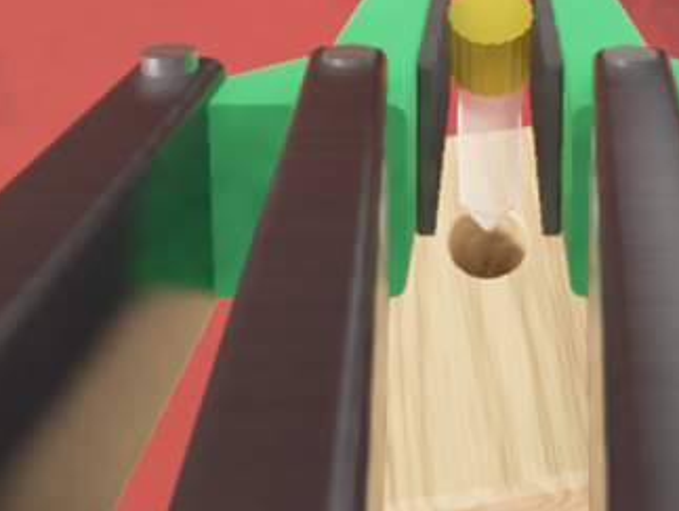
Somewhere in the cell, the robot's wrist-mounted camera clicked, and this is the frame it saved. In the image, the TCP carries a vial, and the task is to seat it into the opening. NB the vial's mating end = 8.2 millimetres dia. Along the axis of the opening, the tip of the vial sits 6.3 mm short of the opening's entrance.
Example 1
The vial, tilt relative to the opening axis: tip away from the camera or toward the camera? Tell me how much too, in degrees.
0°
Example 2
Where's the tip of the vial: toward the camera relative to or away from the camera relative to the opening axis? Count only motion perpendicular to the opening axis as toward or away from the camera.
toward
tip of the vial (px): (488, 224)
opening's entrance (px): (488, 241)
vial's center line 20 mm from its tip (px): (489, 135)
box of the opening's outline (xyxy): [448, 207, 527, 277]
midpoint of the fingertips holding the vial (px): (490, 31)
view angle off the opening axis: 33°
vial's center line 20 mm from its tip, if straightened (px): (489, 135)
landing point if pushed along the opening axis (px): (488, 249)
